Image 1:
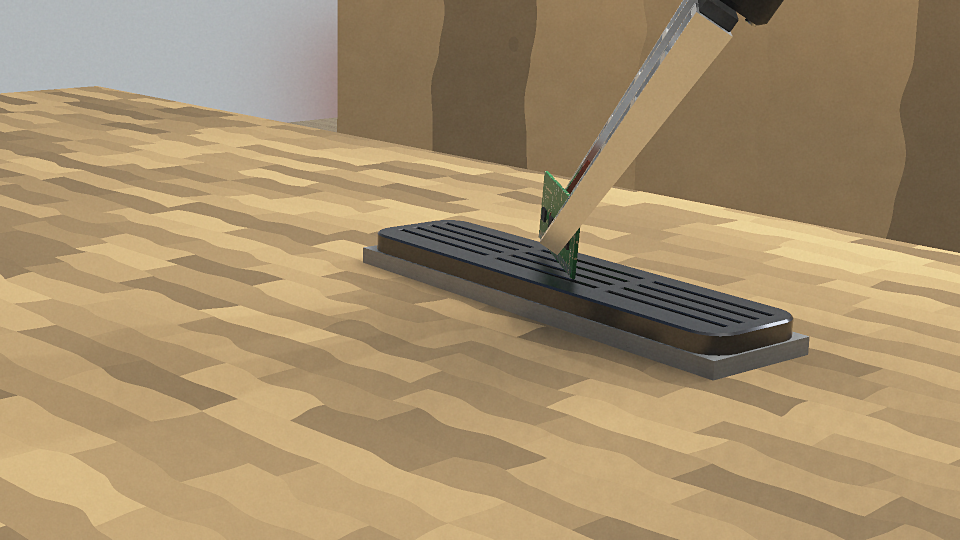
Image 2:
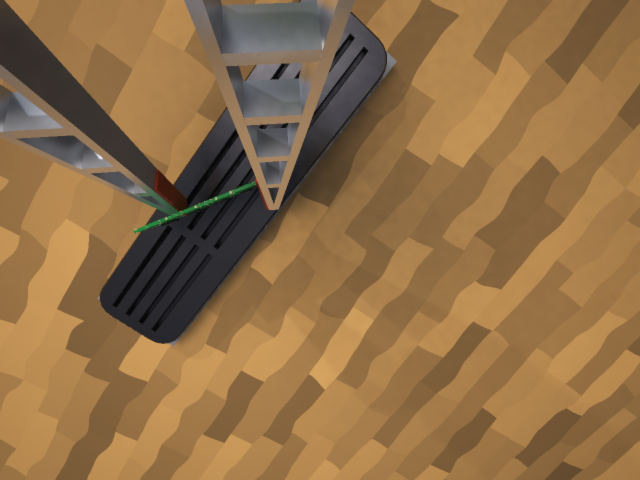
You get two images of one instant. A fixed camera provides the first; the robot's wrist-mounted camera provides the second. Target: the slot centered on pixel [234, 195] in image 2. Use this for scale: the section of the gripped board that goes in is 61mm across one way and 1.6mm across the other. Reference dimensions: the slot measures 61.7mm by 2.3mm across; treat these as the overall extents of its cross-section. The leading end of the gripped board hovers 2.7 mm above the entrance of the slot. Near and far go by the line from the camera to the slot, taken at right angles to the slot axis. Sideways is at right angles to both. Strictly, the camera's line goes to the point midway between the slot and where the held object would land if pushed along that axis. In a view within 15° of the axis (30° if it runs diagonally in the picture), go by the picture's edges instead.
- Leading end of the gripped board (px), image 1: (556, 257)
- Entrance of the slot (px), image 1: (559, 269)
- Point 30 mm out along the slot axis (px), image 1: (562, 198)
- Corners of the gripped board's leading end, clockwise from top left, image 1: (539, 238), (542, 238), (574, 278), (570, 278)
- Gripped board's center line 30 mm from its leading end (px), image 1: (562, 188)
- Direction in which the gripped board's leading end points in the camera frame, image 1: [-0.08, 0.95, 0.29]
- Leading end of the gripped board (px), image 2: (216, 201)
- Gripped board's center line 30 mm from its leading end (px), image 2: (197, 206)
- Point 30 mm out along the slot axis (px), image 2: (217, 203)
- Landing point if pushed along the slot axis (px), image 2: (218, 200)
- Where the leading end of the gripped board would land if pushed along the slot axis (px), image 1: (555, 263)

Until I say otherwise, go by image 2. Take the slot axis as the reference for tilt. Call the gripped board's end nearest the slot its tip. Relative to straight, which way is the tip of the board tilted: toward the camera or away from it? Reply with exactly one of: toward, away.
away

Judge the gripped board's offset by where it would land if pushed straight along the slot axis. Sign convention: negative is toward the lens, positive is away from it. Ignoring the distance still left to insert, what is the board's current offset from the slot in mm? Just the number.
9.3

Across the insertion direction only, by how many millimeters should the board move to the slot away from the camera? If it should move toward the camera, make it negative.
-9.3 mm

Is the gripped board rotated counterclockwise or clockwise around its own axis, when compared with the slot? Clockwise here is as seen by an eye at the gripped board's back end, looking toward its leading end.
Clockwise

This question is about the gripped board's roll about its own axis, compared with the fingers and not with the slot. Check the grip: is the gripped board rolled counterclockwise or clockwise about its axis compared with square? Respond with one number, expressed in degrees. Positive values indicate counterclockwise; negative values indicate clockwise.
18
